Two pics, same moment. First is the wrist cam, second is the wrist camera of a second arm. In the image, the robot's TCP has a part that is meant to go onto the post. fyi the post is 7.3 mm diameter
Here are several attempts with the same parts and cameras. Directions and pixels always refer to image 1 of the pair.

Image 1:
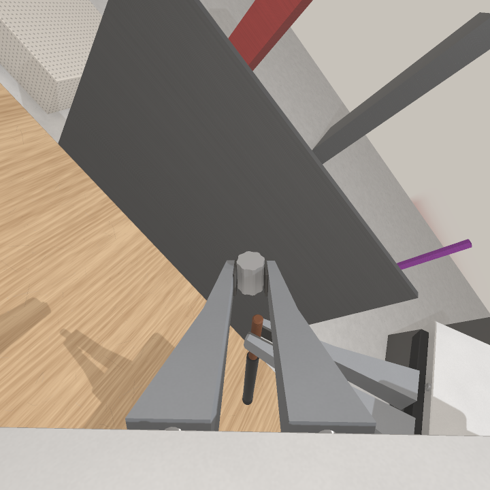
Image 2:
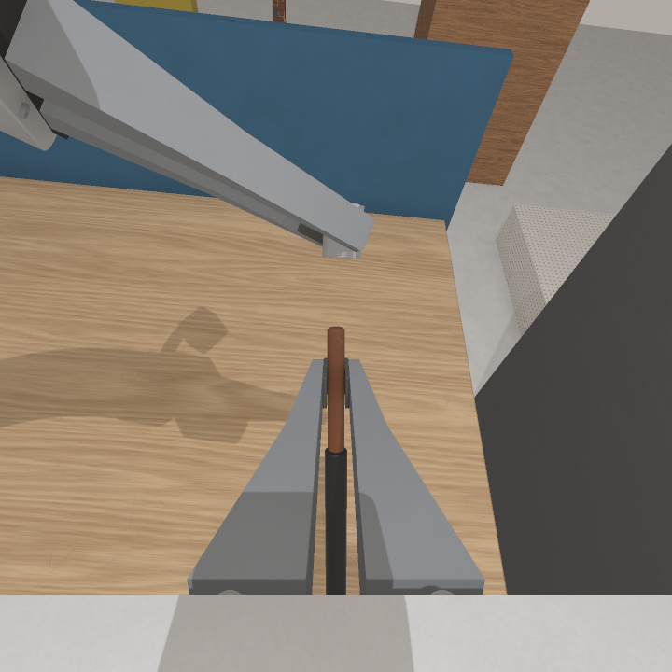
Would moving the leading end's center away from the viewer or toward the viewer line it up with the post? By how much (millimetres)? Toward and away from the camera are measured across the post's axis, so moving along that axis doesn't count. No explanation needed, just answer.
toward, 4.8 mm
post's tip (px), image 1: [257, 318]

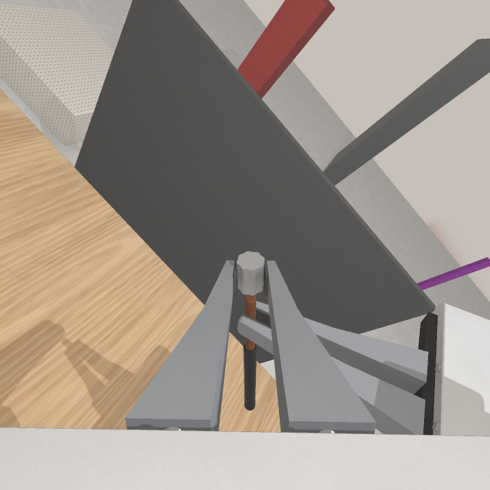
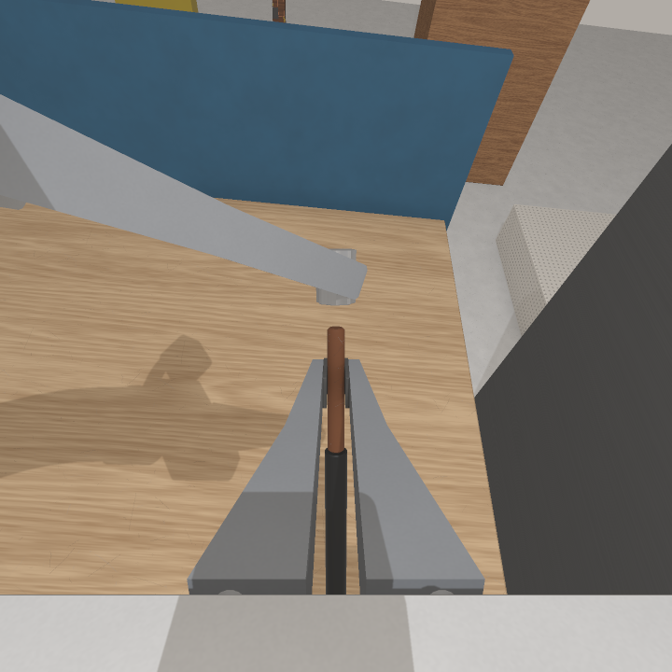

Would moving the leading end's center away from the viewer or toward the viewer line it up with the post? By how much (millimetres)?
0.0 mm
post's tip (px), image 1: [250, 297]
